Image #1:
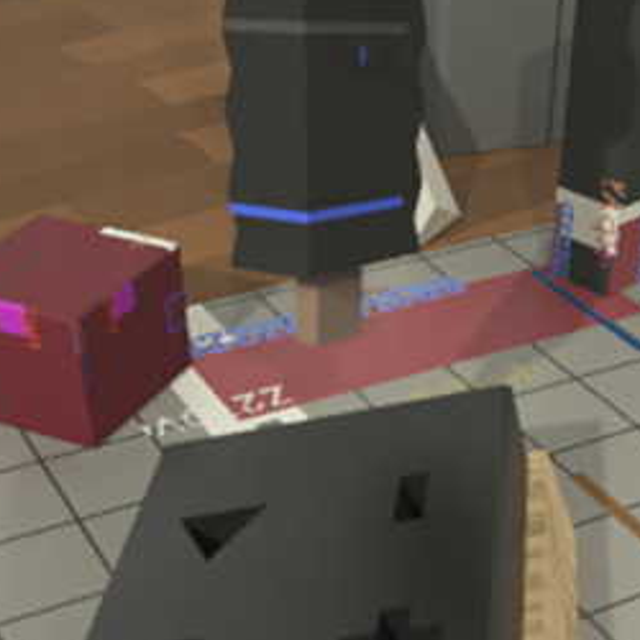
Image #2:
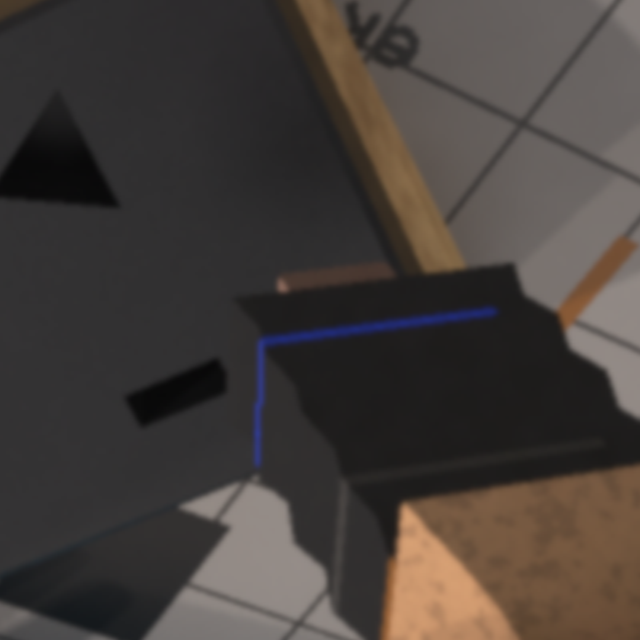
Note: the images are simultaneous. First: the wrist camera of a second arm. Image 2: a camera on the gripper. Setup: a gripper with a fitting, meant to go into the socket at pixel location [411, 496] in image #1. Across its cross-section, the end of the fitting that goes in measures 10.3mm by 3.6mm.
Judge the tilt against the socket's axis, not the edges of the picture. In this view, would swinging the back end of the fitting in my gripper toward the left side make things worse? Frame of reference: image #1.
No
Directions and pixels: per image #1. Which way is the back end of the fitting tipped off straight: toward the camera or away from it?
The back end is tipped away from the camera.
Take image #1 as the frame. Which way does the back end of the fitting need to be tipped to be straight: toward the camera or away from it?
The back end needs to be tipped toward the camera.
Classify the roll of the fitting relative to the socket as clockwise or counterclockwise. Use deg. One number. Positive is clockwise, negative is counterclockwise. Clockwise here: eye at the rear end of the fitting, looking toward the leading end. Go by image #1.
27
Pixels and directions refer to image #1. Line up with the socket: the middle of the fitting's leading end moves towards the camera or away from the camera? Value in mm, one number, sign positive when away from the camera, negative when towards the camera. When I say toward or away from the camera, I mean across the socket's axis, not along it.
-23.2
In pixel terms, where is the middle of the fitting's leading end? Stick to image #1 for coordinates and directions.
[329, 338]
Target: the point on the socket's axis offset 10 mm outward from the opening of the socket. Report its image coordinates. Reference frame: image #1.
[392, 430]
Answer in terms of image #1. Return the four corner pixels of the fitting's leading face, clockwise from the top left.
[297, 342], [340, 330], [360, 333], [318, 346]
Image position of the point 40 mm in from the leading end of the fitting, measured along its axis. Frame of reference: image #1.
[328, 7]
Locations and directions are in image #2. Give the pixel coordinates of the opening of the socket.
[179, 393]
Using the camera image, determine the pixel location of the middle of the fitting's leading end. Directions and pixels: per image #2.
[330, 284]
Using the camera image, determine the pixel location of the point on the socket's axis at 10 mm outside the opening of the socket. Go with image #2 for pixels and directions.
[172, 439]
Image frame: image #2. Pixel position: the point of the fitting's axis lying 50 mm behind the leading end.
[563, 619]
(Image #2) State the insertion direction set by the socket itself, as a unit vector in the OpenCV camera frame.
[0.04, -0.48, 0.88]
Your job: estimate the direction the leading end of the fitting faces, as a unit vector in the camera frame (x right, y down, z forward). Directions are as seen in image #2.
[-0.29, -0.55, 0.78]
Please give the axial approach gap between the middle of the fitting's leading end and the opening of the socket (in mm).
13.6 mm
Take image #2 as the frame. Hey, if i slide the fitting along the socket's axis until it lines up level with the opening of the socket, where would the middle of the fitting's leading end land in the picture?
[329, 227]
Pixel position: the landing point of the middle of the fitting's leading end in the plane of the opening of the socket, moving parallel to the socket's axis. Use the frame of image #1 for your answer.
[356, 423]
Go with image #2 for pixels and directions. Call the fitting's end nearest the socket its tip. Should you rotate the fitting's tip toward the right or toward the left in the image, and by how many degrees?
Toward the right, 20°
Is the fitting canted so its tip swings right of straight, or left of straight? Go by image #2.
Left
